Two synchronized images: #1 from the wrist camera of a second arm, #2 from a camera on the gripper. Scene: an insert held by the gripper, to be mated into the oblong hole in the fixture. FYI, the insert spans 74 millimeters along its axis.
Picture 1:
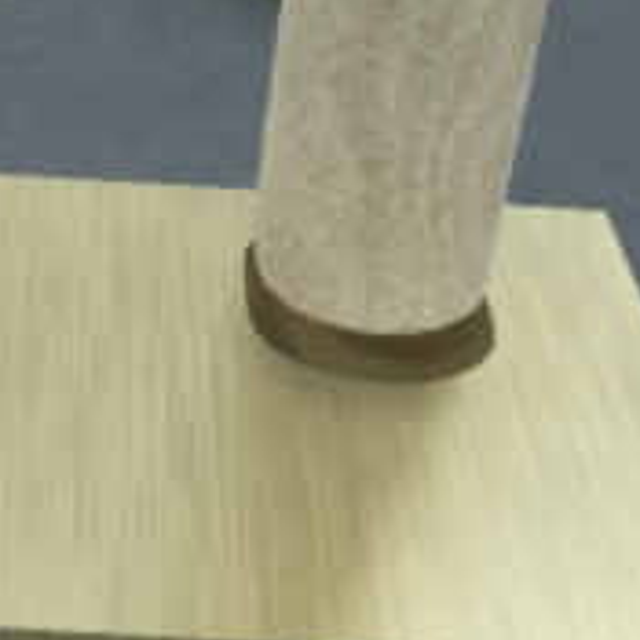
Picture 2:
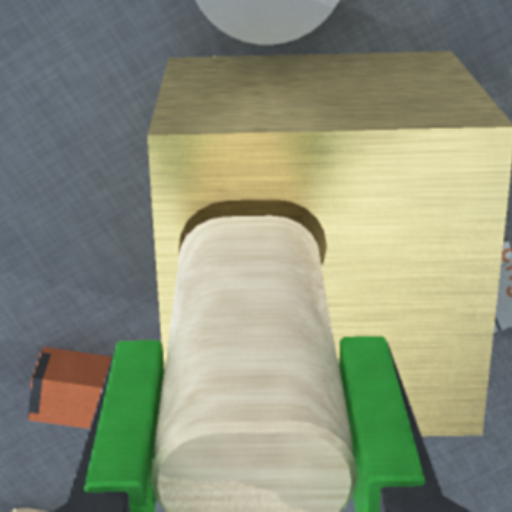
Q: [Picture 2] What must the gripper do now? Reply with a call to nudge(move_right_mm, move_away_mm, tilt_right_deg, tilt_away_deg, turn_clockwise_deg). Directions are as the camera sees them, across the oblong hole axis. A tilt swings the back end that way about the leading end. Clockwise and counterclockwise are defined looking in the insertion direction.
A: nudge(0.9, -0.7, 0, 0, 0)
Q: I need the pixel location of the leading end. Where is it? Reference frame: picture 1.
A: (364, 260)
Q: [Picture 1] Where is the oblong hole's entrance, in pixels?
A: (366, 295)
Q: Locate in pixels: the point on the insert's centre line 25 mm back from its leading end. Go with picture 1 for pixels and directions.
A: (403, 34)
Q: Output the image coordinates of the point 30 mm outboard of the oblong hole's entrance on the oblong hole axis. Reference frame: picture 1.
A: (413, 24)
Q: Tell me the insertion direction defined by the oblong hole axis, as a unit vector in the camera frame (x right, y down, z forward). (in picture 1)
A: [-0.05, 0.79, 0.61]
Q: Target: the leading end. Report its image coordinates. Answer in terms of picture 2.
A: (249, 257)
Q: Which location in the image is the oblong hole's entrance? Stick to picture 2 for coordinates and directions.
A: (252, 248)
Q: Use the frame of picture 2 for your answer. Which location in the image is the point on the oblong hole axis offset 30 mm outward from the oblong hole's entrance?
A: (254, 316)
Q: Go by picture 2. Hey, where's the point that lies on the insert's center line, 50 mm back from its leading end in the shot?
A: (252, 389)
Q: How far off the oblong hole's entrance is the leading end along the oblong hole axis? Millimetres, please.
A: 3.6 mm
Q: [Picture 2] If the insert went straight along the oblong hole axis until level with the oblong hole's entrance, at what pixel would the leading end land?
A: (249, 250)
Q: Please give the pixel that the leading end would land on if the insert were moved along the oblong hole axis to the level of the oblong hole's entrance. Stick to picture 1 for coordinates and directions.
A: (359, 290)
